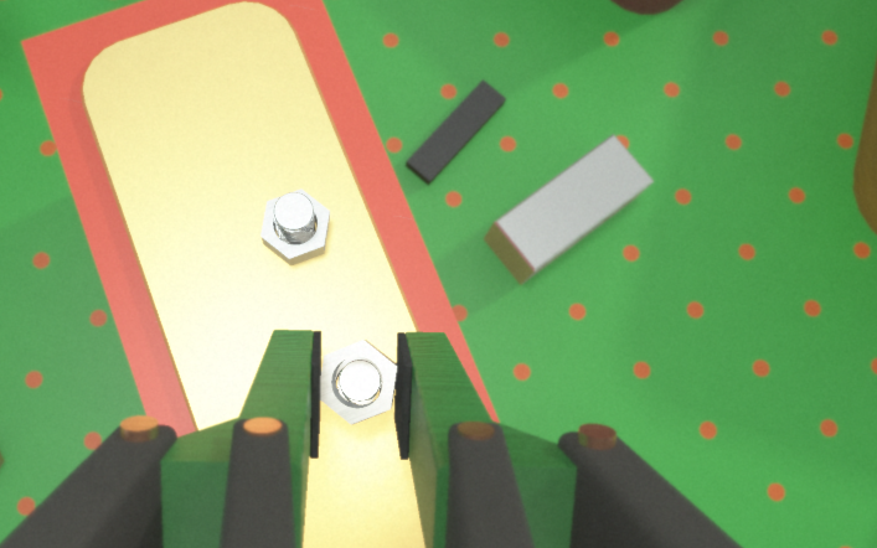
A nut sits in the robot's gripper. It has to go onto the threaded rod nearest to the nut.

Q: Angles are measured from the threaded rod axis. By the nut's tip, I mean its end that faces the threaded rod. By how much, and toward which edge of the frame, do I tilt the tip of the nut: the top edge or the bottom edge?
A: 10° toward the bottom edge

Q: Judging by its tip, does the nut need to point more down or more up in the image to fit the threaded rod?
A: down

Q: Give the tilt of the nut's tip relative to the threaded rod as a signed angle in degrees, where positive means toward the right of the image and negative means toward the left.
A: +7°

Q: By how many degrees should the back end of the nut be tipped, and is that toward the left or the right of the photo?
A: 7°, toward the right.

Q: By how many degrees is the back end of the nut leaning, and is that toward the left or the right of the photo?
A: 7°, toward the left.
